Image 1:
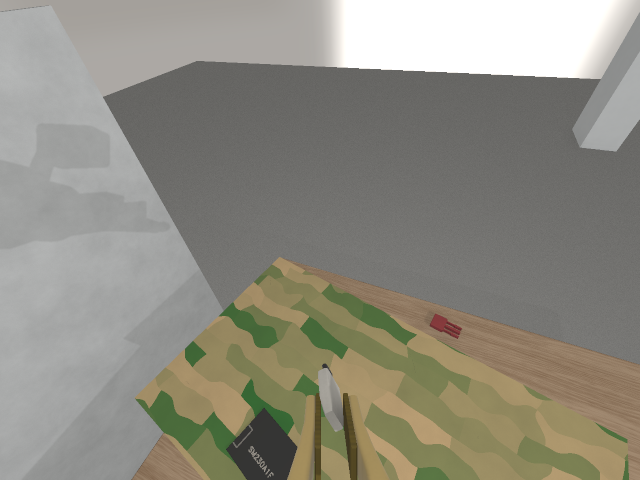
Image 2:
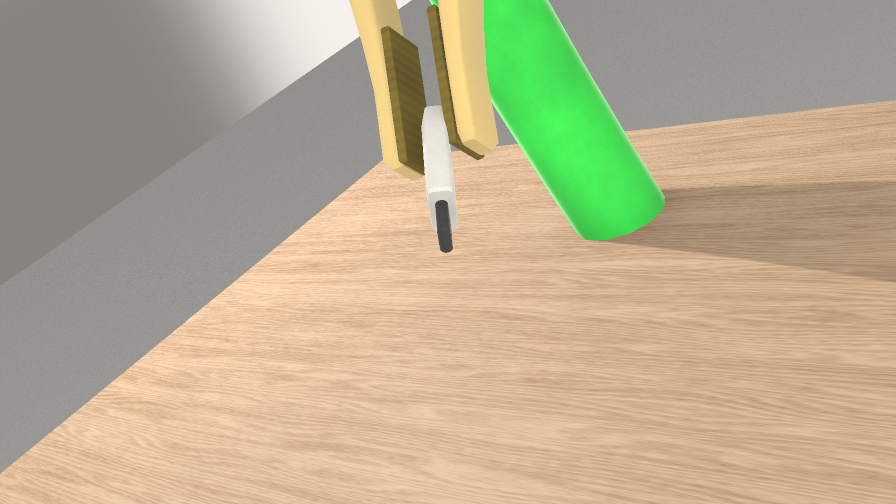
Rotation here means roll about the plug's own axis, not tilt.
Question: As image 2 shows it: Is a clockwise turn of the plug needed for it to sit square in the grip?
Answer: no
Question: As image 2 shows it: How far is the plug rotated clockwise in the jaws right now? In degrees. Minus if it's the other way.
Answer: 27
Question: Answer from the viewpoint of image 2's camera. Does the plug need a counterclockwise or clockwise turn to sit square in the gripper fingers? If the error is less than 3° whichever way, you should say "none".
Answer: counterclockwise
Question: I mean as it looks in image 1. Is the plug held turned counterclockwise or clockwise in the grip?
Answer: counterclockwise
